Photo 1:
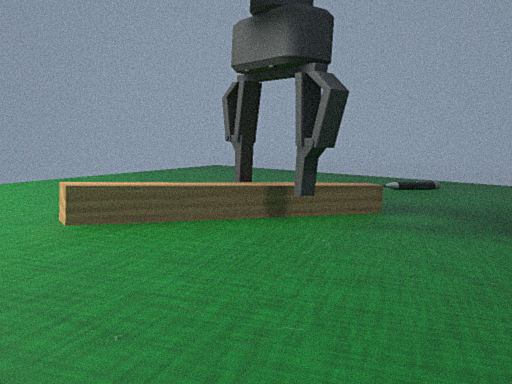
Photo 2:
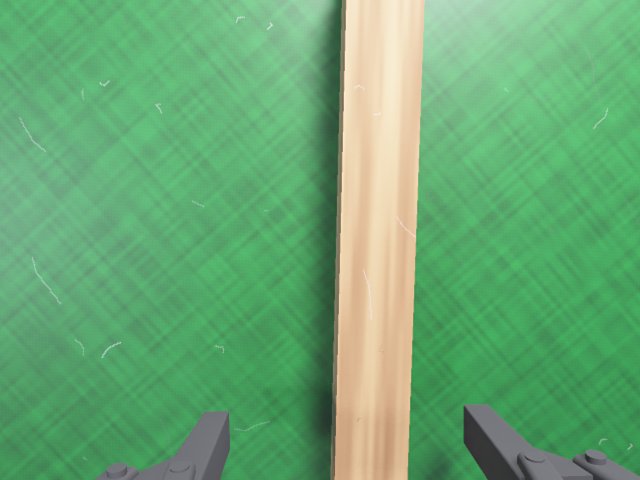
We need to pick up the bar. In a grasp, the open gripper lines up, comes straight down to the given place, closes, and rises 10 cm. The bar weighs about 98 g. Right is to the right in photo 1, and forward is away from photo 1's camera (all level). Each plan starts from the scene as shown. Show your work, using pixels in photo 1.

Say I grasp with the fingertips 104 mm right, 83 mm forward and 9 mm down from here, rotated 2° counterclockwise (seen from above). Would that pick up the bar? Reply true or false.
Open fingertips: (345, 190) and (406, 200)
Their height above the table: 14 mm
Way in: clear.
Between the pads: nothing. They close 4 mm to the side of it.
Answer: false

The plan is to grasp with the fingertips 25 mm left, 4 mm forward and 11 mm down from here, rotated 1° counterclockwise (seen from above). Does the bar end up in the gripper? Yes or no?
Open fingertips: (215, 194) and (265, 207)
Their height above the table: 11 mm
Way in: clear.
The fingers overlap it by 14 mm from their tips.
Width at the pads: 23 mm
Once gripped, the pads press on it head-on.
Weight: about 98 g
Center of mass: (246, 199), 2 mm horizontally from the middle of where it's gripped
The pads can hold that.
Answer: Yes

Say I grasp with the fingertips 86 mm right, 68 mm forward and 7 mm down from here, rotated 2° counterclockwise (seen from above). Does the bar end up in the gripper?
Open fingertips: (331, 189) and (391, 199)
Their height above the table: 16 mm
Way in: clear.
The fingers overlap it by 10 mm from their tips.
Width at the pads: 23 mm
Once gripped, the pads press on it head-on.
Weight: about 98 g
Center of mass: (246, 199), 126 mm horizontally from the middle of where it's gripped
The pads can hold that.
Answer: Yes

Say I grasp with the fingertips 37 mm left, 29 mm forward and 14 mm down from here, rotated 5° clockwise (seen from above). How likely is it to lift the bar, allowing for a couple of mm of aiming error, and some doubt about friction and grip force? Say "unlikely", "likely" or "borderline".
Open fingertips: (209, 194) and (246, 206)
Their height above the table: 8 mm
Way in: a finger hits the bar at (244, 185).
Answer: unlikely

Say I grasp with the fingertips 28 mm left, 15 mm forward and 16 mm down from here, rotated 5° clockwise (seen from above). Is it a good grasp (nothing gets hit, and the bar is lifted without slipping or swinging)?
Open fingertips: (216, 197) and (257, 210)
Their height above the table: 7 mm
Way in: clear.
The fingers overlap it by 19 mm from their tips.
Width at the pads: 23 mm
Once gripped, the pads press on it head-on.
Weight: about 98 g
Center of mass: (246, 199), 0 mm horizontally from the middle of where it's gripped
The pads can hold that.
Answer: Yes

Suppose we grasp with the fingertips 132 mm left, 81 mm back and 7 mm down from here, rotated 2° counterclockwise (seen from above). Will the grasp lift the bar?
Open fingertips: (50, 194) and (80, 210)
Their height above the table: 15 mm
Way in: clear.
The fingers overlap it by 10 mm from their tips.
Width at the pads: 22 mm
Once gripped, the pads press on it head-on.
Weight: about 98 g
Center of mass: (246, 199), 136 mm horizontally from the middle of where it's gripped
The pads can hold that.
Answer: Yes.
